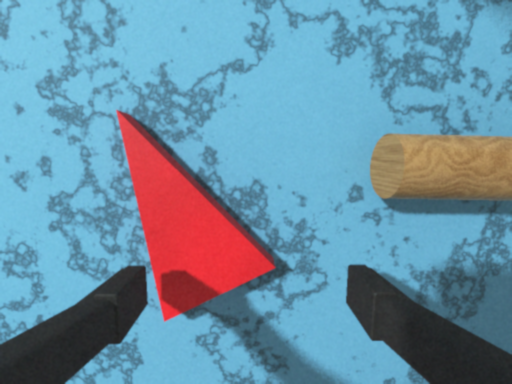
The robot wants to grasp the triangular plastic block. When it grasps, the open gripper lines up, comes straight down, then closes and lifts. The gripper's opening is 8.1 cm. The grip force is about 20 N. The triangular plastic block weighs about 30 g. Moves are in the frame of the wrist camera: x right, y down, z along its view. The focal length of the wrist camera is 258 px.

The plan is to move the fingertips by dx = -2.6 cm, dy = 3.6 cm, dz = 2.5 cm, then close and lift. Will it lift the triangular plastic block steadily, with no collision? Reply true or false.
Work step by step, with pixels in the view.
Open fingertips: (116, 338) and (278, 337)
Their height above the table: 0.6 cm
Way in: clear.
Between the pads: nothing. They close 0.6 cm to the side of it.
Answer: false

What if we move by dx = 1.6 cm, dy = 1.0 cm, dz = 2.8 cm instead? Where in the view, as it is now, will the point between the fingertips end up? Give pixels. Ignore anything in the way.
(280, 285)

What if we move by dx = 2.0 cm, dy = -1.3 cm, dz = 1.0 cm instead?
(293, 246)

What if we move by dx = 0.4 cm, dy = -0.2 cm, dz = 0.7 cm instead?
(257, 274)
